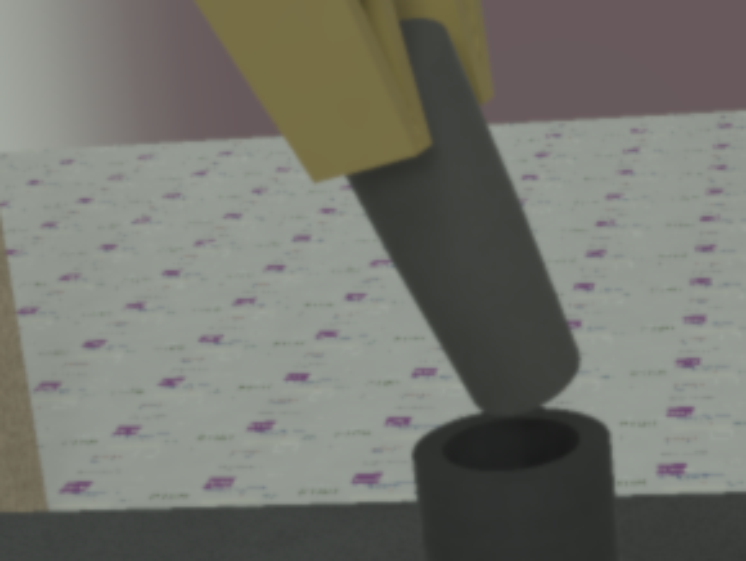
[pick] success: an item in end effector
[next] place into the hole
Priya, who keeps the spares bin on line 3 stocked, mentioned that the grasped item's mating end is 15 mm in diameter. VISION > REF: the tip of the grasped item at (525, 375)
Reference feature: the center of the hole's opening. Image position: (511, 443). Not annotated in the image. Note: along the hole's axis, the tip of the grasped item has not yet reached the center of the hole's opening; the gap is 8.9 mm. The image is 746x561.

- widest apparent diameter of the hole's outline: 138 px
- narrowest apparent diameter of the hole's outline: 52 px
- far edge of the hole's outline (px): (509, 418)
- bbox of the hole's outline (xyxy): [442, 417, 580, 471]
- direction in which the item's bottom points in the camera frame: [0.35, 0.79, 0.50]
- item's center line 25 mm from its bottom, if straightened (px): (505, 156)
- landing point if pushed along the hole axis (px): (532, 450)
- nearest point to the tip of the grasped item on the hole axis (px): (504, 369)
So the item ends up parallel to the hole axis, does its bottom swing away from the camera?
no
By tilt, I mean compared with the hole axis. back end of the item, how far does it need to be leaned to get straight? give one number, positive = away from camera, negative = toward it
+17°
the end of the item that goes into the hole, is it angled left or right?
right
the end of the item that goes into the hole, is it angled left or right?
right
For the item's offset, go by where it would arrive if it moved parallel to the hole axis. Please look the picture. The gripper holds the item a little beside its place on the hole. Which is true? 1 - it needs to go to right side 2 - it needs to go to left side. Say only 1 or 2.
2
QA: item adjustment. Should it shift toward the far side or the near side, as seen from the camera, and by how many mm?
Far side, 2.6 mm
